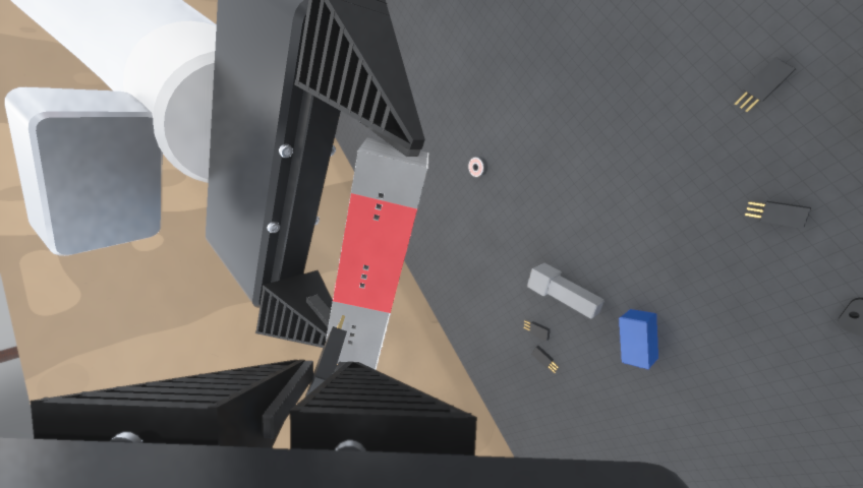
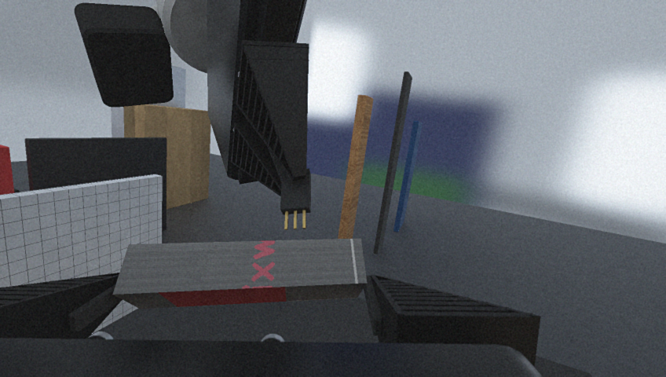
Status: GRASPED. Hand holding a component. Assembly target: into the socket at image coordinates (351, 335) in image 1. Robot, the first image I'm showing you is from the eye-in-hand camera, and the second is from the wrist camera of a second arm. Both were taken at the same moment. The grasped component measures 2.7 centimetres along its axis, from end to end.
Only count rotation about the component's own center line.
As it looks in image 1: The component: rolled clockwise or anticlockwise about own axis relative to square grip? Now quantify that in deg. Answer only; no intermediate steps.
23.3° clockwise
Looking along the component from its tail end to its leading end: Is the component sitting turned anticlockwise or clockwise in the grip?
Clockwise
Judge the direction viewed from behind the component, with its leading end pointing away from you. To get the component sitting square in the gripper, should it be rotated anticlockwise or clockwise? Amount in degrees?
23.3° anticlockwise
